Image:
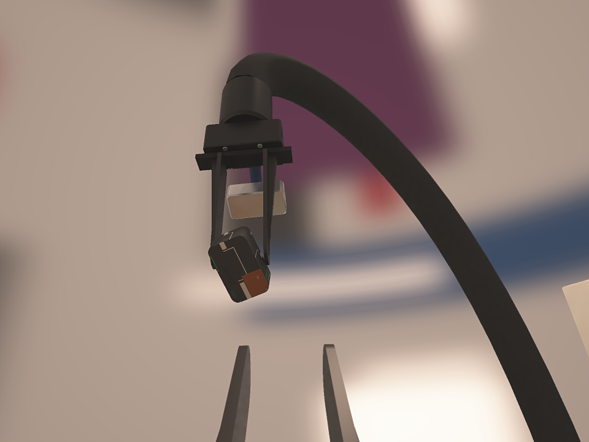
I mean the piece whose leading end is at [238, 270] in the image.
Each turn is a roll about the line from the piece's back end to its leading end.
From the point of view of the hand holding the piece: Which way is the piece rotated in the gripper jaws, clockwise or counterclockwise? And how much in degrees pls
19° clockwise

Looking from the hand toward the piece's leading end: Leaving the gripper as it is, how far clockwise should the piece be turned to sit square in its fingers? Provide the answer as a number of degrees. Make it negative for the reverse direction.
-19

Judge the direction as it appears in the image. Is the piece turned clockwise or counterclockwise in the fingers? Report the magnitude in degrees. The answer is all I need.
19° counterclockwise

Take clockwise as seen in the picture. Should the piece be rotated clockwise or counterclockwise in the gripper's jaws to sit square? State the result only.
Clockwise
